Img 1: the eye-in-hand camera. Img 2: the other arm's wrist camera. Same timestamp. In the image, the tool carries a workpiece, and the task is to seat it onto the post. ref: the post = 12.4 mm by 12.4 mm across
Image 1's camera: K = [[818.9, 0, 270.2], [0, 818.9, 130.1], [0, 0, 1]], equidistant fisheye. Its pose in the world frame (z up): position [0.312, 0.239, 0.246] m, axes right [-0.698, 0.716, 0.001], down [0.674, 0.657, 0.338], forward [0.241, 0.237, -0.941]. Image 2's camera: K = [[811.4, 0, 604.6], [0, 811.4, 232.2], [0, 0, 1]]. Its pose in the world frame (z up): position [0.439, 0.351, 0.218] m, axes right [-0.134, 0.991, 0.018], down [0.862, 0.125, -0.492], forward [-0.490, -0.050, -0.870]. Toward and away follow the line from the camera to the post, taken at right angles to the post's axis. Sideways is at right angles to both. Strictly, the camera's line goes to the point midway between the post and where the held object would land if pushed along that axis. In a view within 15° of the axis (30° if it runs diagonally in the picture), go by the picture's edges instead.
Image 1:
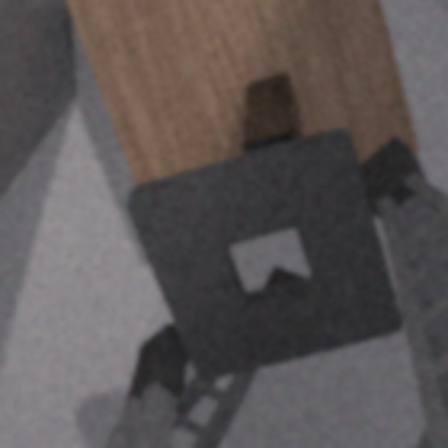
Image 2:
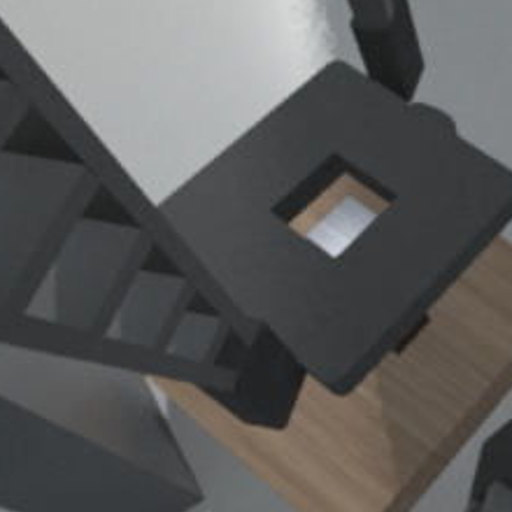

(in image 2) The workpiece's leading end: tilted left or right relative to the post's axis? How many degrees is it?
0°
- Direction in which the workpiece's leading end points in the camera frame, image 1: [0.00, -0.34, 0.94]
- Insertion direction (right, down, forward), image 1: [0.00, -0.34, 0.94]
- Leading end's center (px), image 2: (344, 223)
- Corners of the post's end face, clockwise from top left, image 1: (241, 144), (293, 130), (307, 177), (257, 191)
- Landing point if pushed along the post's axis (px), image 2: (372, 277)
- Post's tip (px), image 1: (275, 161)
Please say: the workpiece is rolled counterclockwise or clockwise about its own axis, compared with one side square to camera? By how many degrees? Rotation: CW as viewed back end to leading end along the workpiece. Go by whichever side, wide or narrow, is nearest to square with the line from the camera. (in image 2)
Counterclockwise, 22°
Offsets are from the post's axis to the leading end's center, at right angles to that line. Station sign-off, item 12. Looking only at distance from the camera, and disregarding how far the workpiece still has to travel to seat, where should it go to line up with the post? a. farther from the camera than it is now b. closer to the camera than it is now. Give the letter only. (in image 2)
a
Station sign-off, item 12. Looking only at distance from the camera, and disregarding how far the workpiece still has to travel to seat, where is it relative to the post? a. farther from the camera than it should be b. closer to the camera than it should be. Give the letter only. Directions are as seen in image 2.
b
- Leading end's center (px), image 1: (269, 254)
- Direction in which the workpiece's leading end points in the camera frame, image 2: [-0.02, 0.49, 0.87]
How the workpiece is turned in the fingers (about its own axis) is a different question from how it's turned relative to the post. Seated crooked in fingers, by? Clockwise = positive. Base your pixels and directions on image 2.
+26°
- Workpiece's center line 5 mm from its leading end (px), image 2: (337, 209)
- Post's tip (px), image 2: (348, 230)
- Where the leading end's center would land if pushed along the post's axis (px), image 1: (269, 210)
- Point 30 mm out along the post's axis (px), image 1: (275, 217)
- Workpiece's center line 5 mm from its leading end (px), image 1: (269, 265)
